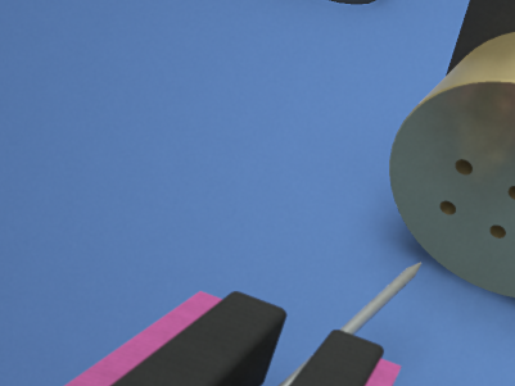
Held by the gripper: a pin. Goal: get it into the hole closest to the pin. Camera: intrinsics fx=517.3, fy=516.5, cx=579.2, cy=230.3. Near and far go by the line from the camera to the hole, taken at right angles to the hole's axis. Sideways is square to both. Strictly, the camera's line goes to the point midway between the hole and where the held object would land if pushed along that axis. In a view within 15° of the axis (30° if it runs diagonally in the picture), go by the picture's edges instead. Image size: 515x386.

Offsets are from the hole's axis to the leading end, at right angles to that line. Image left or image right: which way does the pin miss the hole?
Image right
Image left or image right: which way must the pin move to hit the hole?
Image left
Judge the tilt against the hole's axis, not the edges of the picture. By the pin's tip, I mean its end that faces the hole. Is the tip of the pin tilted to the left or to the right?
The tip is tilted to the right.
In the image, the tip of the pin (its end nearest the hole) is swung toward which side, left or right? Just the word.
right
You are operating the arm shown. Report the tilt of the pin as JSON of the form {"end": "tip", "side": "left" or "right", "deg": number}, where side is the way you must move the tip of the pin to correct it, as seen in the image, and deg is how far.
{"end": "tip", "side": "left", "deg": 12}
